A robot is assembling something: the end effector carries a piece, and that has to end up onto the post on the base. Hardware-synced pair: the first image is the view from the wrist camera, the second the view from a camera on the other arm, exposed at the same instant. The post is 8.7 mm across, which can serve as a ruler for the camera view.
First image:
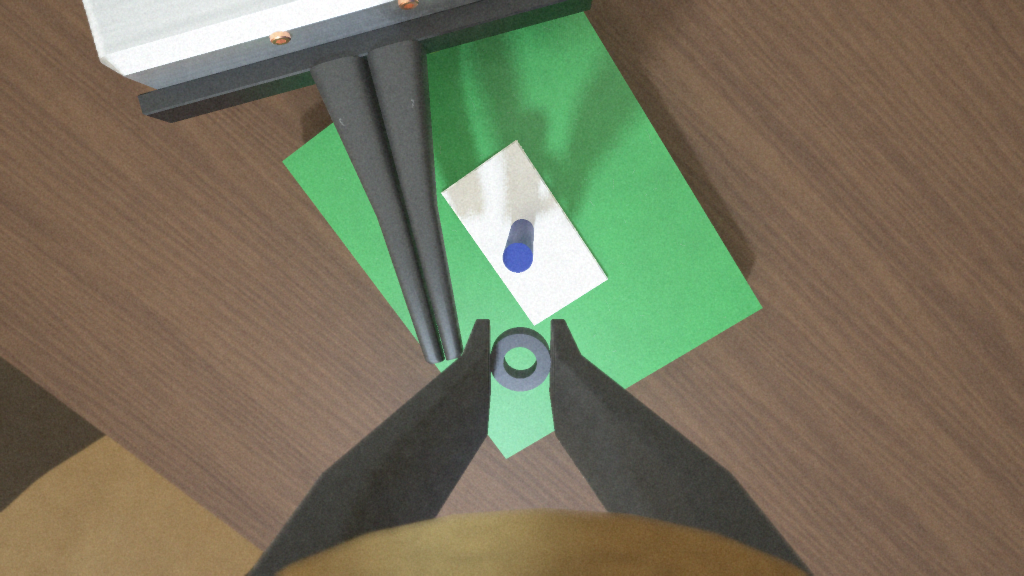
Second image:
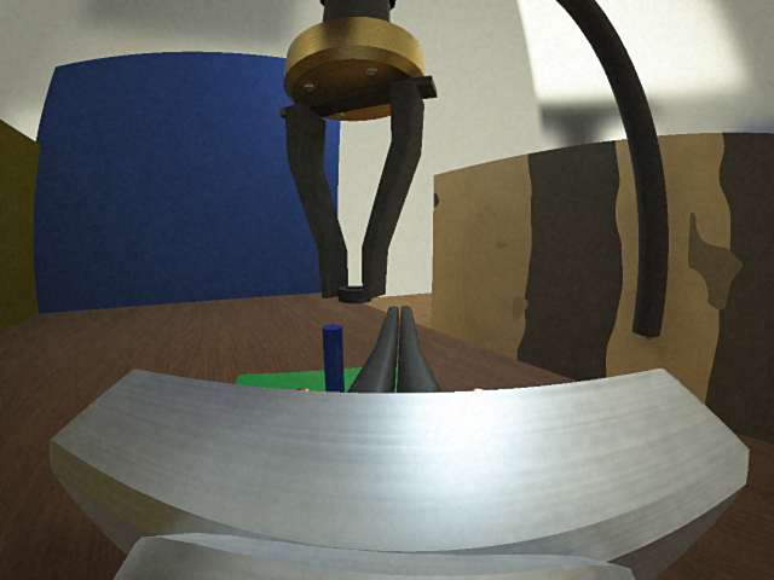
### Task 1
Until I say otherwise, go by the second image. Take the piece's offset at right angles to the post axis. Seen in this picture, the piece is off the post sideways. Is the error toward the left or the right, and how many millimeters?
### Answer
Toward the right, 10.4 mm

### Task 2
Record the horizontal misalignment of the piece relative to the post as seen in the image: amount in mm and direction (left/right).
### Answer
10.4 mm right

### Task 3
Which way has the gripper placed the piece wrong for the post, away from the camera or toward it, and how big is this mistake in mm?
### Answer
Away from the camera, 24.5 mm.

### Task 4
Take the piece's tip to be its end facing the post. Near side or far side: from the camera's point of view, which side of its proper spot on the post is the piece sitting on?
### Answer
Far side
